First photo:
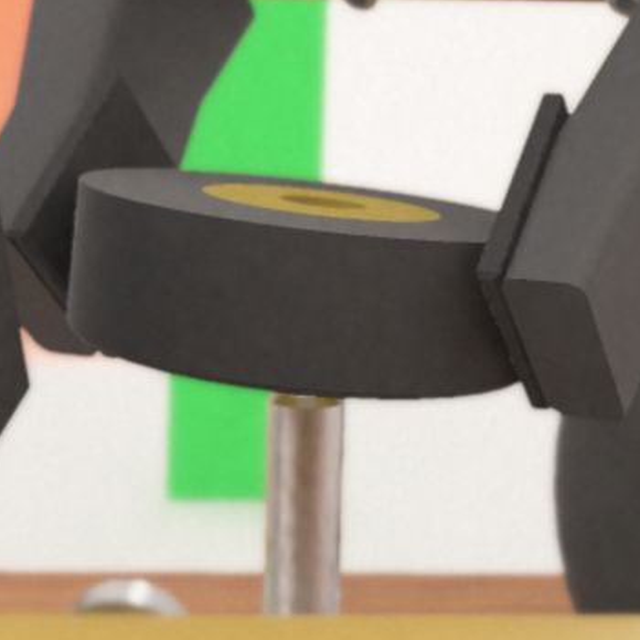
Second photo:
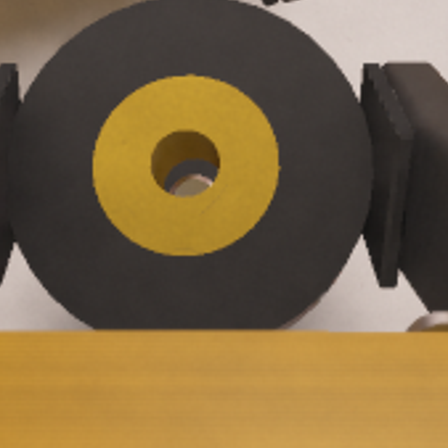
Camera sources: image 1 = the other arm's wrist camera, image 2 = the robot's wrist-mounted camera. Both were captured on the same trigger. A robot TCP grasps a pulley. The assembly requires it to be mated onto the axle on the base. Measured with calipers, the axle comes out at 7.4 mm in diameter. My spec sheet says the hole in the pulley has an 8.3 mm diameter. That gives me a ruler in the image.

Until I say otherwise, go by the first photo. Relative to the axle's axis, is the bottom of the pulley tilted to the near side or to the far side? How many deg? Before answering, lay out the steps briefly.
Bottom at (306, 344)
10 mm back along its center line: (318, 241)
If it were straight, that would be at (310, 239)
The difference has a component of 0.4 px to the near side
At about 1.02 px/mm, that's 0.4 / 1.02 = 0.4 mm
Its back end leans asin(0.4 / 10) = 2° that way, so its bottom points to the far side
Answer: Far side, 2 degrees

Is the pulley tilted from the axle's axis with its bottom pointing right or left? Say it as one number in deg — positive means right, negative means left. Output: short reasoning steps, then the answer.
Bottom at (306, 344)
10 mm back along its center line: (318, 241)
If it were straight, that would be at (310, 239)
The difference has a component of 8.6 px right
At about 10.76 px/mm, that's 8.6 / 10.76 = 0.8 mm
Its back end leans asin(0.8 / 10) = 5° that way, so its bottom points left
Answer: -5
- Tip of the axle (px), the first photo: (307, 391)
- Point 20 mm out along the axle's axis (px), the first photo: (313, 182)
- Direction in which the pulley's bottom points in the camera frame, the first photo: [-0.13, 0.98, 0.13]
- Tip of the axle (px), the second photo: (194, 199)
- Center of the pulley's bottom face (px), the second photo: (194, 188)
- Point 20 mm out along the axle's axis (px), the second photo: (195, 161)
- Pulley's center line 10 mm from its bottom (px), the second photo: (187, 170)
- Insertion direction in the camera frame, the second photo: [0.01, 0.29, 0.96]
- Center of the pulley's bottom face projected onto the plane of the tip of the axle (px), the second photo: (194, 196)
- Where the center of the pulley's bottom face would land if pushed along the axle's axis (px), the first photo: (305, 392)
